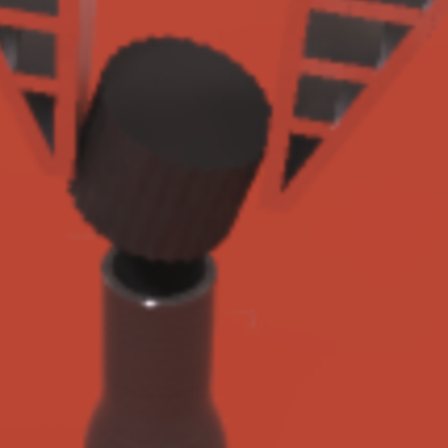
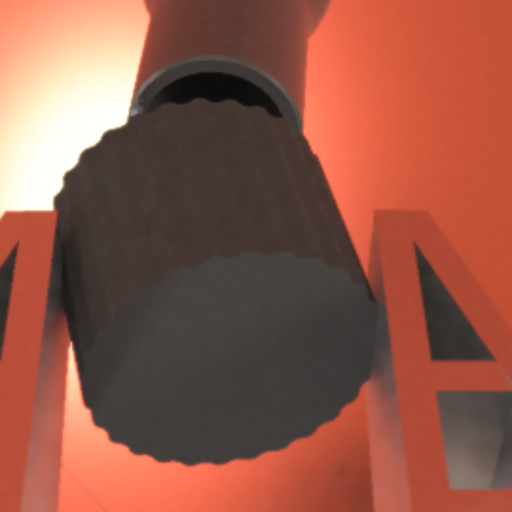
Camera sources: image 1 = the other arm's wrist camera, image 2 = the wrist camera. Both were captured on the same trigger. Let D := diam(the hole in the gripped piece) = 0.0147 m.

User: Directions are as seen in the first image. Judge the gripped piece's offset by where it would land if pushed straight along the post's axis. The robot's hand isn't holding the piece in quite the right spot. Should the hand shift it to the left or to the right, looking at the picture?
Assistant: It should shift it to the right.

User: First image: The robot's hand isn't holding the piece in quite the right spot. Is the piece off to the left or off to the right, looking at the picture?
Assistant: It's off to the left.

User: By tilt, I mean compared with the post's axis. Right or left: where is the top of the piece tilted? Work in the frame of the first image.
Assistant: right

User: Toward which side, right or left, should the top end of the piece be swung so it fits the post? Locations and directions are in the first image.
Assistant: left

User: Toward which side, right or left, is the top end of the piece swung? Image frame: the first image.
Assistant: right

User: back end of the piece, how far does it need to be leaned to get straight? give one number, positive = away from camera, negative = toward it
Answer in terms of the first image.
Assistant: +8.9°

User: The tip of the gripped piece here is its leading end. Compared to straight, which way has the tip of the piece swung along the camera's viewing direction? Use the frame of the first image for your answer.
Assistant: Away from the camera

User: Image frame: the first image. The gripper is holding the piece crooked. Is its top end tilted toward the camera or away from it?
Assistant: toward
